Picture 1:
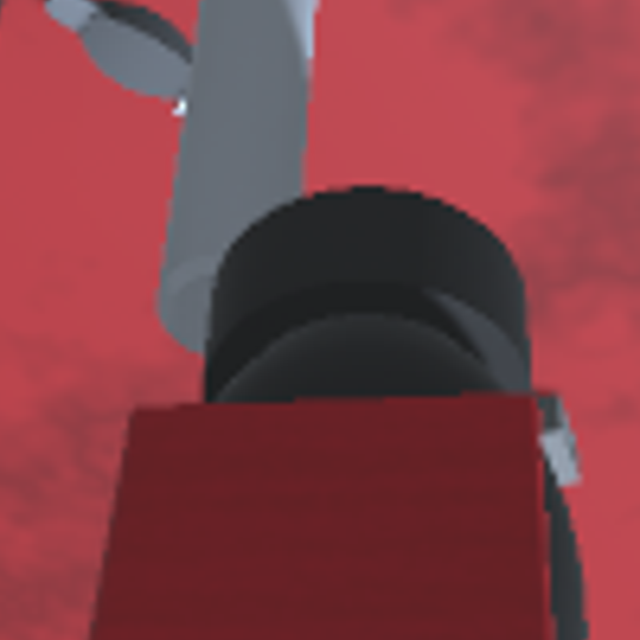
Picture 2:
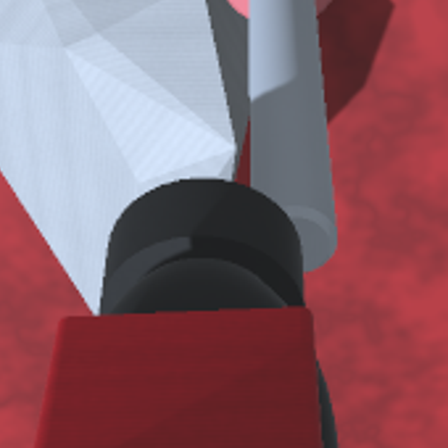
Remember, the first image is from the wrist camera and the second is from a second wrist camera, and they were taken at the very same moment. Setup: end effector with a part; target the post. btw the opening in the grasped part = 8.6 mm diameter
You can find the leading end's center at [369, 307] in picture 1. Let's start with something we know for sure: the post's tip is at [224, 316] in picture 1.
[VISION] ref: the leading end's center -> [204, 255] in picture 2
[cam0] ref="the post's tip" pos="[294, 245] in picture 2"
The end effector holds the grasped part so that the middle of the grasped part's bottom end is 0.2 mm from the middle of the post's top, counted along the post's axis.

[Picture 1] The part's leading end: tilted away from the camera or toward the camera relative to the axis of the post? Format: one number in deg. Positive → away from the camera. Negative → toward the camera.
-0.3
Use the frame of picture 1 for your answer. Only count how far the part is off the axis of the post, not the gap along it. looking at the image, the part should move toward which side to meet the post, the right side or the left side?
the left side
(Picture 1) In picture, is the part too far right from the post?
Yes
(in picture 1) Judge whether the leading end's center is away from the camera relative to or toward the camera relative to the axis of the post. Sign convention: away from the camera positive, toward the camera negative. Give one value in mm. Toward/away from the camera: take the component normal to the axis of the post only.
-1.6
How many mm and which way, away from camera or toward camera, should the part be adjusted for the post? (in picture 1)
1.6 mm away from the camera.
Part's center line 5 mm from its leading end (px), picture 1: [367, 364]
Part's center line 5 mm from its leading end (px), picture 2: [203, 291]
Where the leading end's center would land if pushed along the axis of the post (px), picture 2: [204, 253]
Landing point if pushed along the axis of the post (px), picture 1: [369, 304]
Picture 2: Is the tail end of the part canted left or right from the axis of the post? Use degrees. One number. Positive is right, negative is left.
-0.2
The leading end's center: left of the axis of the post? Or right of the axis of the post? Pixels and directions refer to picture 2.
Left
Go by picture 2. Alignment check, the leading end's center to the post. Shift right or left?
Right
